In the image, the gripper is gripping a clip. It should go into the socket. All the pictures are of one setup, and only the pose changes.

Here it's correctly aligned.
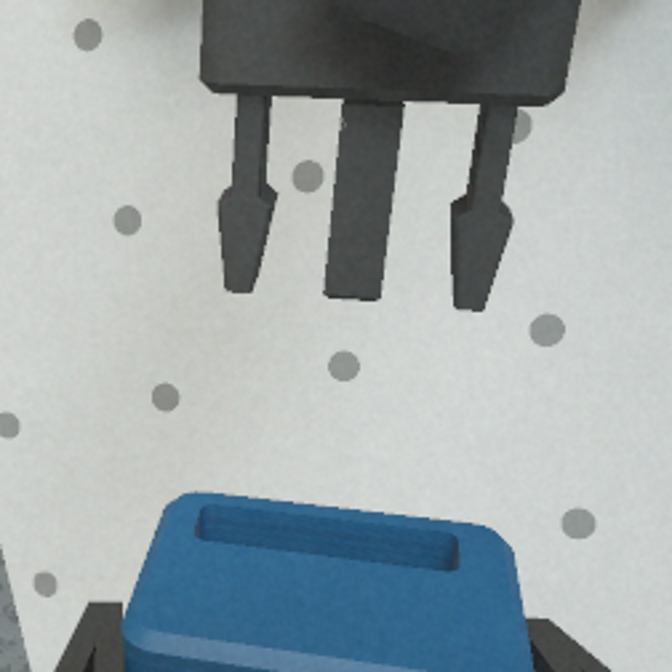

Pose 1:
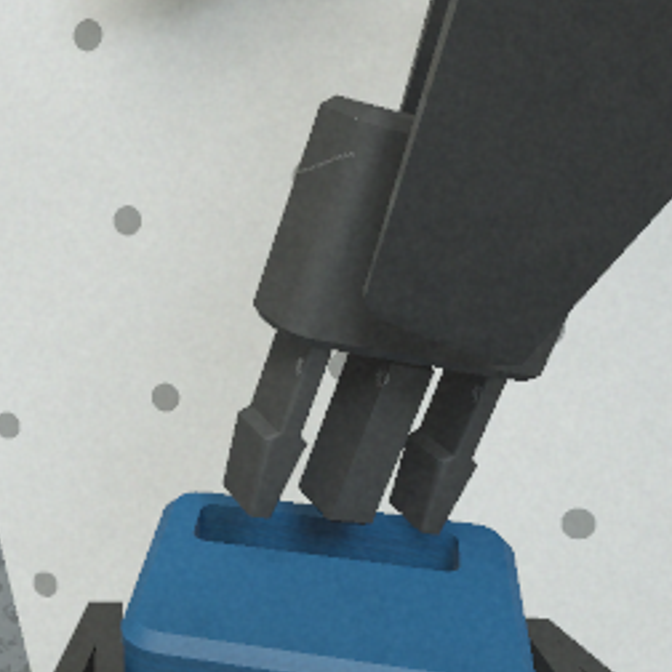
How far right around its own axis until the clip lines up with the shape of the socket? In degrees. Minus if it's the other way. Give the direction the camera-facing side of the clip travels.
-32
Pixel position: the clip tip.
(332, 509)

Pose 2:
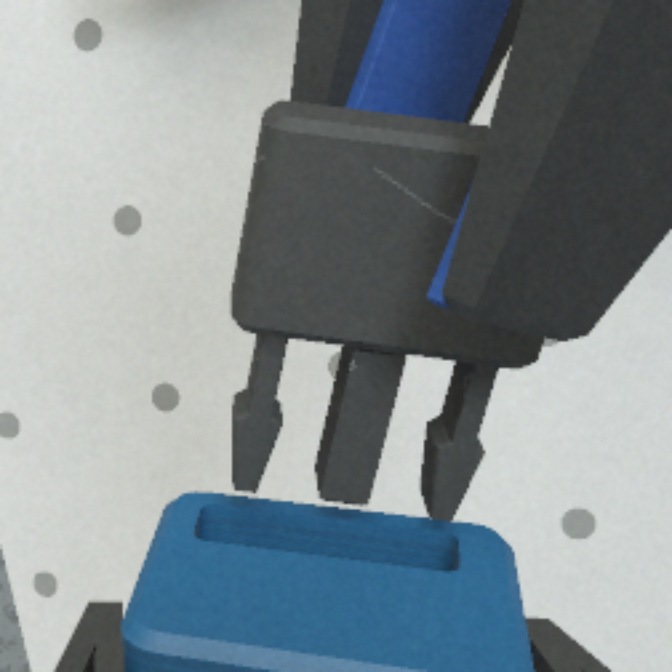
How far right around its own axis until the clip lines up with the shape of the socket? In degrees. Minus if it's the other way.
-8
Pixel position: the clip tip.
(339, 489)

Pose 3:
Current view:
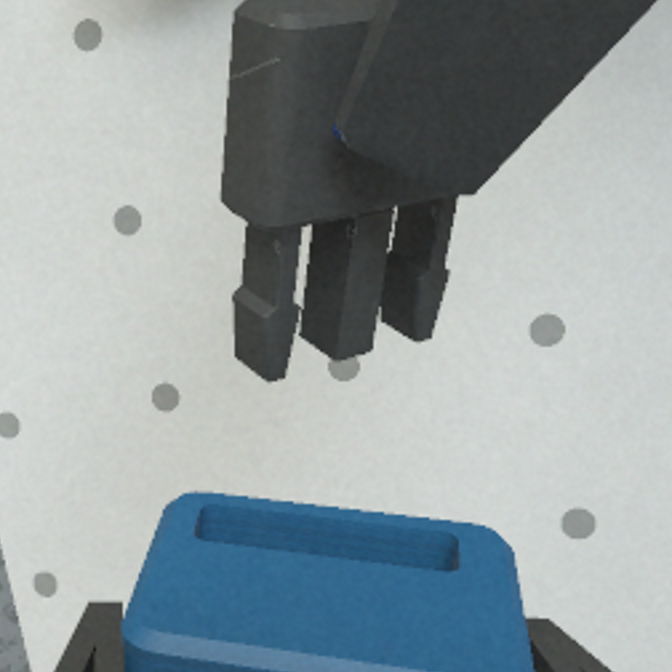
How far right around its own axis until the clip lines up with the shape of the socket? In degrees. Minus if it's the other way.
-41
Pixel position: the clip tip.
(334, 347)

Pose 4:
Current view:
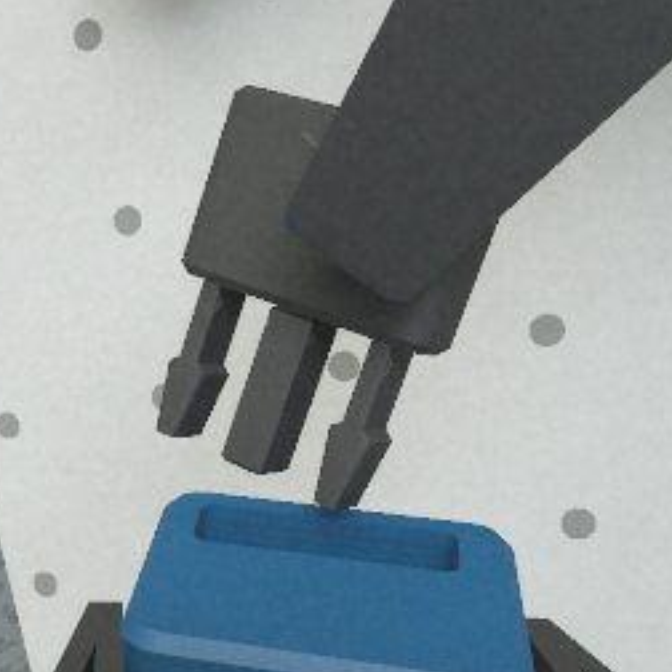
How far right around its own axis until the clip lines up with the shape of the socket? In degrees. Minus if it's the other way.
25
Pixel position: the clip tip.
(253, 466)

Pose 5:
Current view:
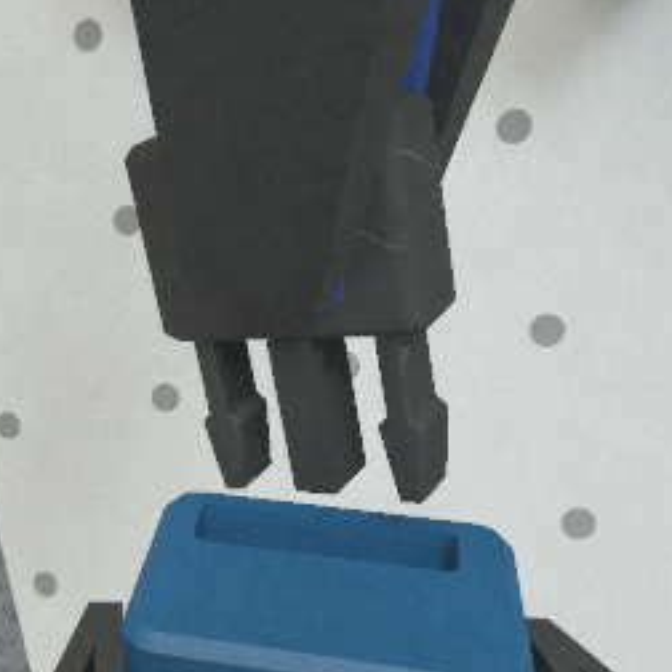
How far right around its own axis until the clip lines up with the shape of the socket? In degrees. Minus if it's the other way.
23
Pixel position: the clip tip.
(331, 481)
